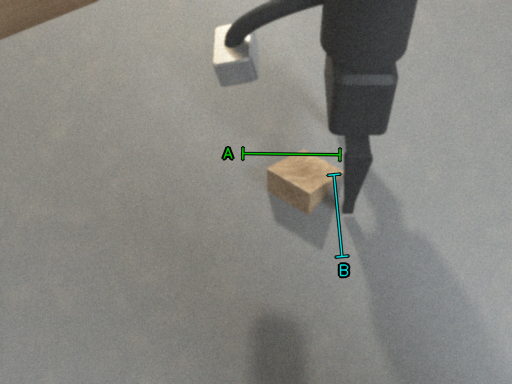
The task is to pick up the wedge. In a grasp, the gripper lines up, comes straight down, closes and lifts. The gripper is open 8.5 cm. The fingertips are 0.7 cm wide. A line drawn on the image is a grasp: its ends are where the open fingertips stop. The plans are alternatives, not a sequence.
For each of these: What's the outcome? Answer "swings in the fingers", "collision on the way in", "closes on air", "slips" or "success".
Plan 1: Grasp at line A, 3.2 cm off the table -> closes on air
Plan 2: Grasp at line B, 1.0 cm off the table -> collision on the way in
